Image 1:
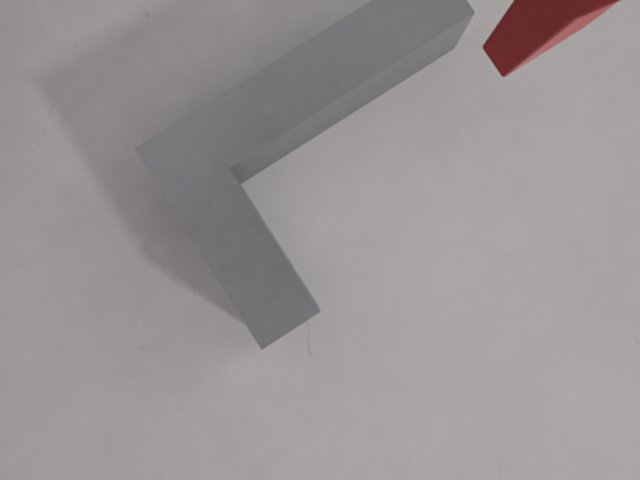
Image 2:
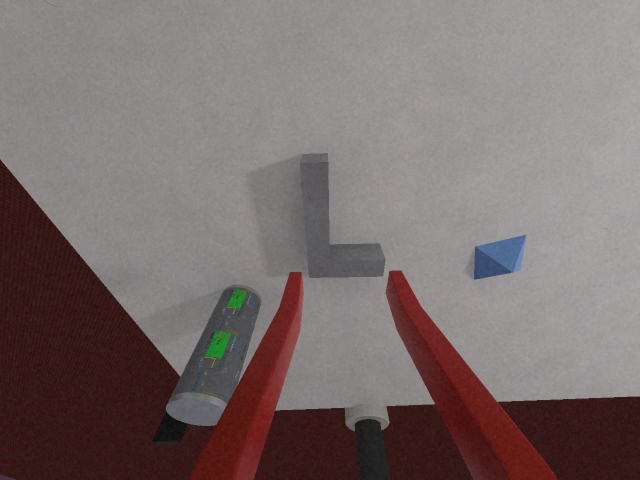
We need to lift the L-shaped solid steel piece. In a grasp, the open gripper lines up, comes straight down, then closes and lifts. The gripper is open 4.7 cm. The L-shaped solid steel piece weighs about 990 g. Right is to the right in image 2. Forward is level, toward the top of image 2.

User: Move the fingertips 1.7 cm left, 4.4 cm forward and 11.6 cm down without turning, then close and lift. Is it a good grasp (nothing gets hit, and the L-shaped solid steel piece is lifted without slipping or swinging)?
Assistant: No.
